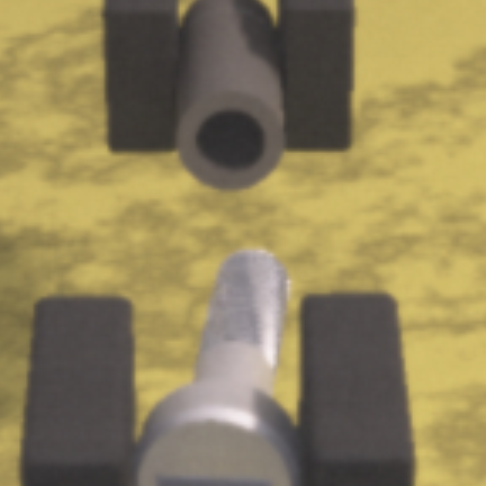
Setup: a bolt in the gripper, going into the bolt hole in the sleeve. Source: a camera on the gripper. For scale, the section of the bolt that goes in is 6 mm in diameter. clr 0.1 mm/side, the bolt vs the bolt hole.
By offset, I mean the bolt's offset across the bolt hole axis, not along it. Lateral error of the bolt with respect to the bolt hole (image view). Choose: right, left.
Right
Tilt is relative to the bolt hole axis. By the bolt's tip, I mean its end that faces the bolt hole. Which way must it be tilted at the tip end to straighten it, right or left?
left
